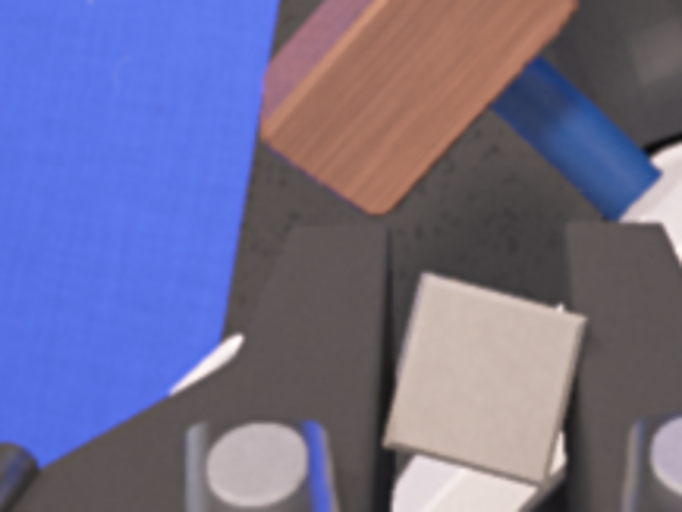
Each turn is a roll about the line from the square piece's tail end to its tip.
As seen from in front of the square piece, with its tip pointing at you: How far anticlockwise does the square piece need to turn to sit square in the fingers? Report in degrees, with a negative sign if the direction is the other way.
-15
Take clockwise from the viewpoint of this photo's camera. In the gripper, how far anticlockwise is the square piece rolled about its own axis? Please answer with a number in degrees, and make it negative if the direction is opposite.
-15
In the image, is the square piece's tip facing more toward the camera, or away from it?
away
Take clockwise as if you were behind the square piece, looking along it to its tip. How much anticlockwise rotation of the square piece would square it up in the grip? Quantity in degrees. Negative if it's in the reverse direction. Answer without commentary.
15
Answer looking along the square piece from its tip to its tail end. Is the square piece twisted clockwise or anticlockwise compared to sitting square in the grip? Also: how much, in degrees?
15° anticlockwise
